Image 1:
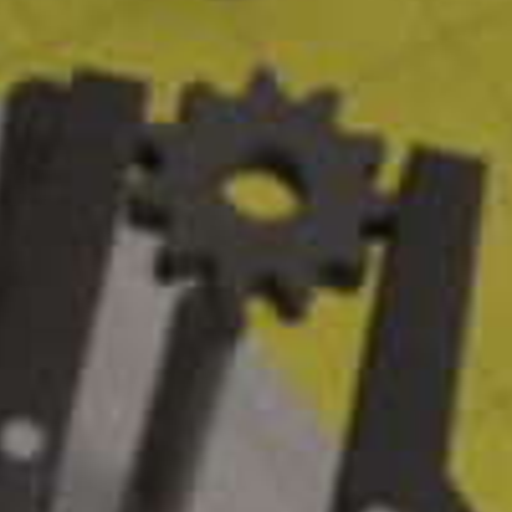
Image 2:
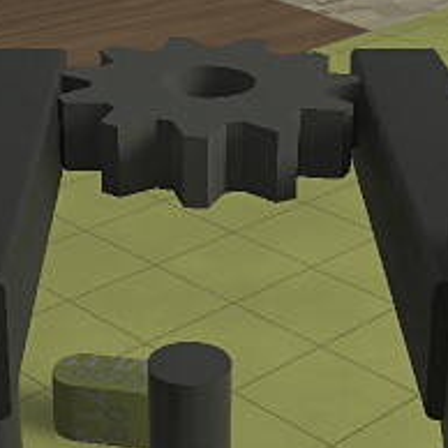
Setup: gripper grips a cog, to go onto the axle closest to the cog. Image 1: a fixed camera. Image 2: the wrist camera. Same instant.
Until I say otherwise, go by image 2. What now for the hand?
Shift the cog 1.9 mm to the left and 1.5 mm nearer to the camera. Then guide it straight on.
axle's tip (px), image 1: [209, 314]
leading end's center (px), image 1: [255, 210]
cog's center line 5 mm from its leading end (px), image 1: [261, 190]
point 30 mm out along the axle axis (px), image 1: [243, 198]
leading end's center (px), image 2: [207, 147]
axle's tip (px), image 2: [189, 362]
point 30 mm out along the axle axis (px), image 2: [189, 109]
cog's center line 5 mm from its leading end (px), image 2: [207, 102]
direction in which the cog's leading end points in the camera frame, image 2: [0.00, 0.94, 0.35]
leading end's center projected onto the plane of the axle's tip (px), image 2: [206, 355]
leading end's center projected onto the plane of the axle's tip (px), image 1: [227, 308]
